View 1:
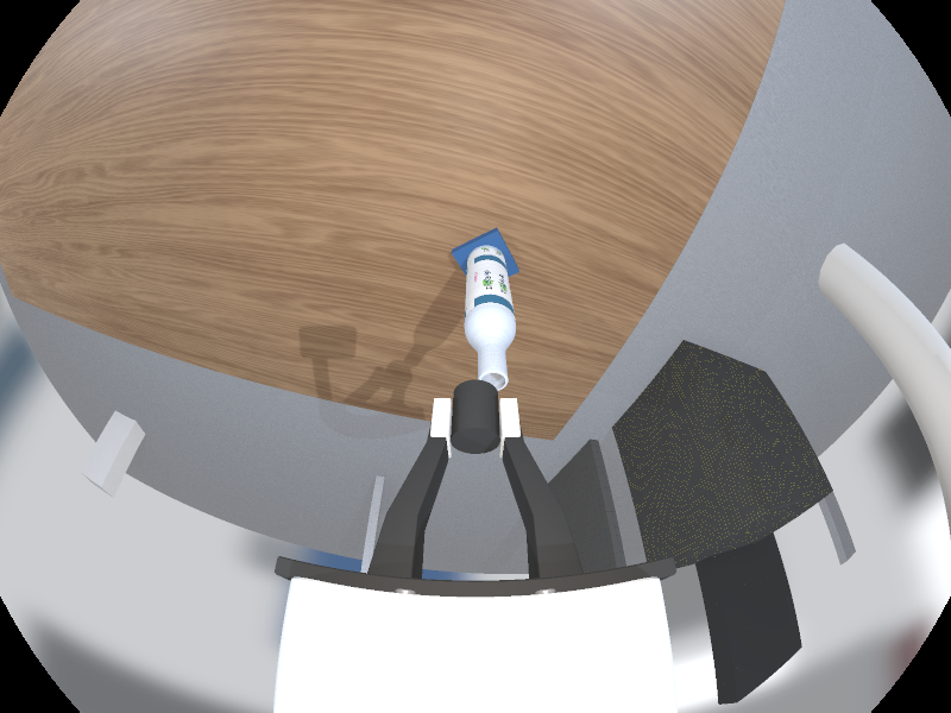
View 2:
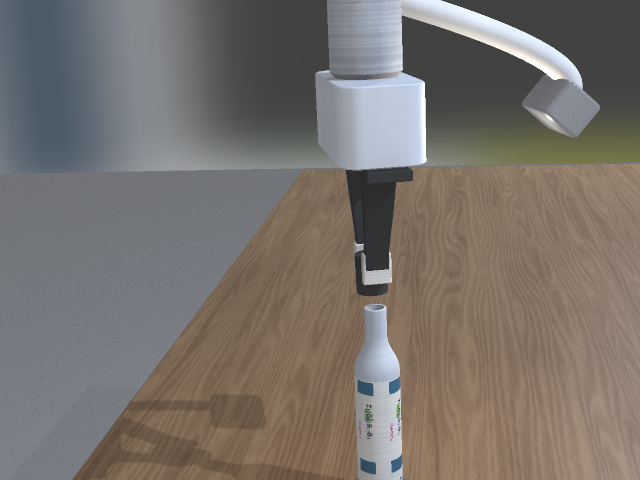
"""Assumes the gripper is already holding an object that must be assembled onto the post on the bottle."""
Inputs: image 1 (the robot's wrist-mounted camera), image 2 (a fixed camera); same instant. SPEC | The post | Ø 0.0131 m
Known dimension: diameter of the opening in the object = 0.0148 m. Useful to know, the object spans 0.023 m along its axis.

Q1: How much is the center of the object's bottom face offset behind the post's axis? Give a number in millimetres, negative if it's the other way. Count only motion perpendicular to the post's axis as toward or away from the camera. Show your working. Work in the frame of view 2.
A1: View 2: leading end at (372, 291), post at (375, 307)
View 1: leading end at (475, 394), post at (493, 381)
Let g be the gap along the axis, d the offset away from view 2's camera, and s the offset to the right in view 2
s ≈ -1.2 mm
In view 2 it looks 9.4 mm out along the axis: 0.94 g + 0.33 d = 9.4
In view 1 it looks -7.6 mm across the axis (right is positive): -0.97 d + 0.26 s = -7.6
Solving: g = 7.4 mm, d = 7.5 mm
=> 7.5
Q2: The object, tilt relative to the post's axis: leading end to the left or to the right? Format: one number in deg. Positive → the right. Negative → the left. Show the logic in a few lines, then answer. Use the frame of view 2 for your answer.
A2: Leading end at (372, 291)
10 mm back along its center line: (371, 275)
If it were straight, that would be at (372, 275)
The difference has a component of 0.5 px to the left
At about 1.7 px/mm, that's 0.5 / 1.7 = 0.3 mm
Its rear end leans asin(0.3 / 10) = 2° that way, so its leading end points to the right
=> 2
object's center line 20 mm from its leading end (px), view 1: (475, 434)
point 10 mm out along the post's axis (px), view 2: (374, 291)
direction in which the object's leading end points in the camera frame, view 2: [0.07, 0.97, 0.25]
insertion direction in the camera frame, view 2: [0.05, 0.97, 0.25]
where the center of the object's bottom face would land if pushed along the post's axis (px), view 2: (372, 303)
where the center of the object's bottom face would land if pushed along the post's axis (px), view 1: (475, 381)
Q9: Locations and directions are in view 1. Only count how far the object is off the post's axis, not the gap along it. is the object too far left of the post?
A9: yes
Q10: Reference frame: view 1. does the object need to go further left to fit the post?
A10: no
